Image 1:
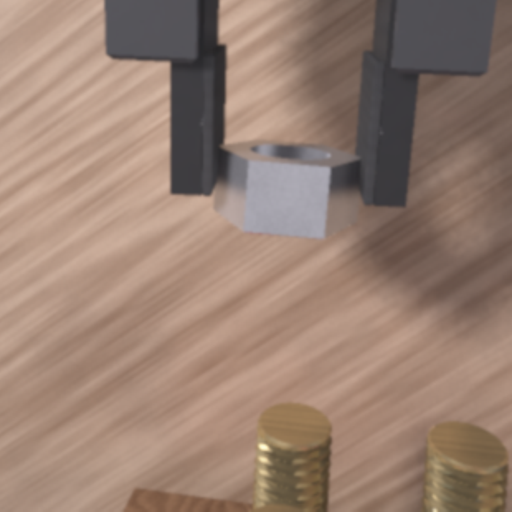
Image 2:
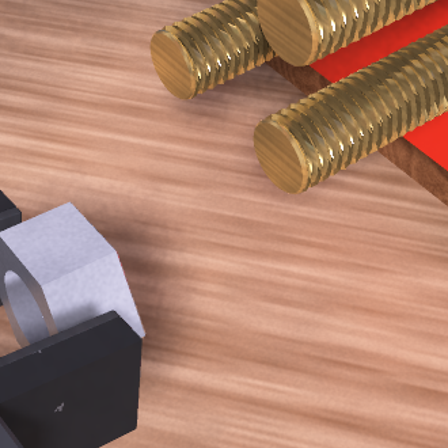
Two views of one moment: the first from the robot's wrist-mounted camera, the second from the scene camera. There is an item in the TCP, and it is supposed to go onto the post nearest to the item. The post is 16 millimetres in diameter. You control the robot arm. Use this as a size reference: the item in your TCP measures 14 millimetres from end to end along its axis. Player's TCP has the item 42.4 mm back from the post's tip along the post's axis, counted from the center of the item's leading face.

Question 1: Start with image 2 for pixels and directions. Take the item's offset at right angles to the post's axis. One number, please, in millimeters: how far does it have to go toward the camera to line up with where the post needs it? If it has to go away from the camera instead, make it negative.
-1.8 mm
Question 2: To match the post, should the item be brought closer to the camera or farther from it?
Farther
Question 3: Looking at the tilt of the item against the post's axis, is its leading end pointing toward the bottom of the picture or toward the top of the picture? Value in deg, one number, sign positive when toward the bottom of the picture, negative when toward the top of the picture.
+3.0
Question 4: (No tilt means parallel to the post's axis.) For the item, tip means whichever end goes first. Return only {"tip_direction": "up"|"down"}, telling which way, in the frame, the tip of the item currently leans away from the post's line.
{"tip_direction": "down"}
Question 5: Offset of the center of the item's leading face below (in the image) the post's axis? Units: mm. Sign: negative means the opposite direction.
+4.3
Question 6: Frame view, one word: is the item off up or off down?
down
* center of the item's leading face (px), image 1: (284,217)
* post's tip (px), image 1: (294,422)
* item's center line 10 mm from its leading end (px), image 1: (288,169)
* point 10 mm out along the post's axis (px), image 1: (297,375)
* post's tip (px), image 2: (277,158)
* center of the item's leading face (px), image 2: (99,281)
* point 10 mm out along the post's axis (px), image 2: (235,180)
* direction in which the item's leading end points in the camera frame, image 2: [0.82, -0.37, 0.43]
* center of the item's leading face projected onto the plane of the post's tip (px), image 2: (292,176)
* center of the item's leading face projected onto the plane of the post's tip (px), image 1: (273,416)
